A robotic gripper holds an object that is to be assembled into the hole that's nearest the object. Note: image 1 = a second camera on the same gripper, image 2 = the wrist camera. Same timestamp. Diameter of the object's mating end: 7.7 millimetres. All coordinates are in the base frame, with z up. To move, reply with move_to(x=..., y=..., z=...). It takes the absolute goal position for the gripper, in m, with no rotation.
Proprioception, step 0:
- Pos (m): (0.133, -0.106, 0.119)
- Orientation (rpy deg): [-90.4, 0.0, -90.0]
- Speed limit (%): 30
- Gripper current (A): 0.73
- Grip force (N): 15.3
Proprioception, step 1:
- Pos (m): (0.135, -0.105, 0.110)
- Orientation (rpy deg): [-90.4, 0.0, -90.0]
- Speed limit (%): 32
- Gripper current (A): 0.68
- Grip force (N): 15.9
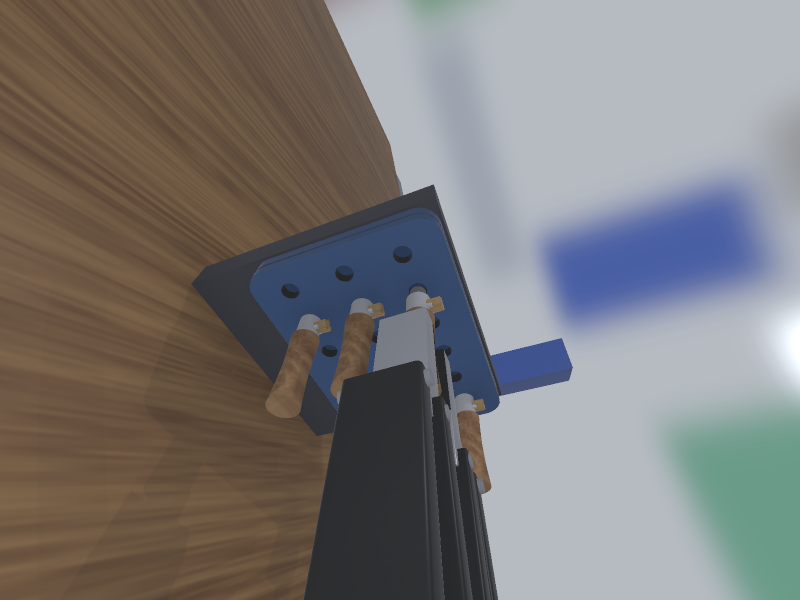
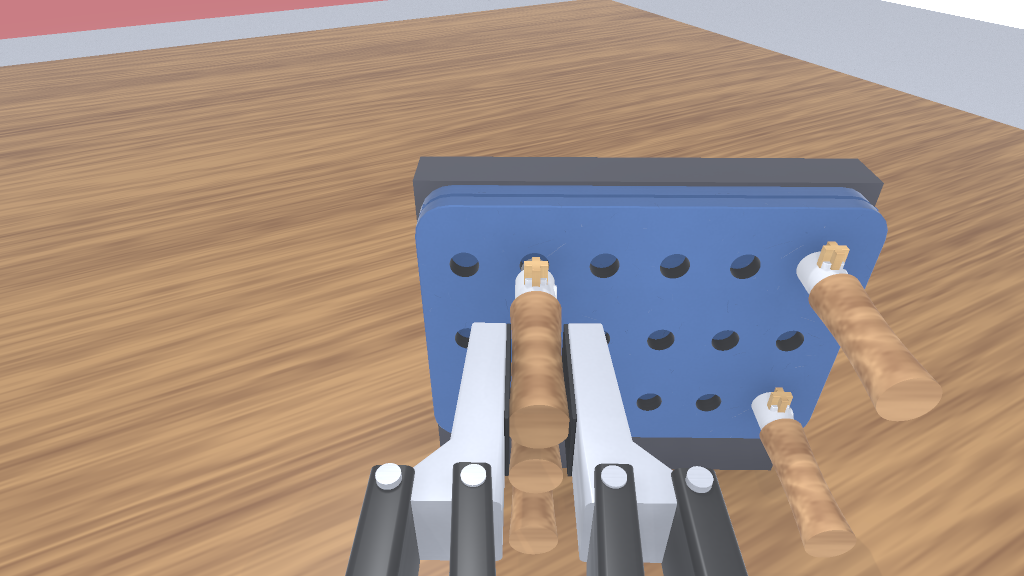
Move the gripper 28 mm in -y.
move_to(x=0.135, y=-0.133, z=0.110)
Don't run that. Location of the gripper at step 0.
(0.133, -0.106, 0.119)
